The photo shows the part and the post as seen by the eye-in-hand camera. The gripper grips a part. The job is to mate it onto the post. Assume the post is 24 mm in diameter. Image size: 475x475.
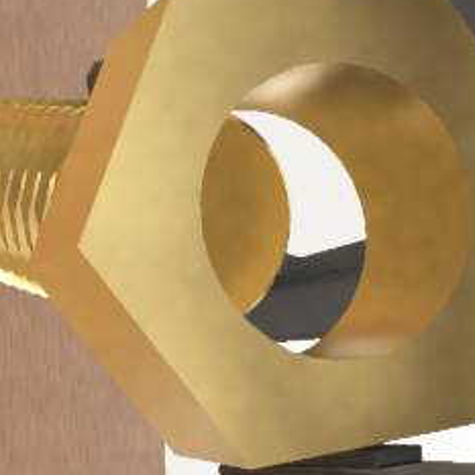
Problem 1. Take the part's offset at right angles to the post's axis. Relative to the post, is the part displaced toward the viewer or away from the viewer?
Away from the viewer

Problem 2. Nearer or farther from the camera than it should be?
farther

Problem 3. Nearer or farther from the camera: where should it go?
nearer

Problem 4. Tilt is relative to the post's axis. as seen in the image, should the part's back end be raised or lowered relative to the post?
it should be lowered.

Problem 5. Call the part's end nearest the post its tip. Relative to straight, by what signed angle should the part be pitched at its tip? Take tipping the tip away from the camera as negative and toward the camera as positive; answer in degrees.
+12°

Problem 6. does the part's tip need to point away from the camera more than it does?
no
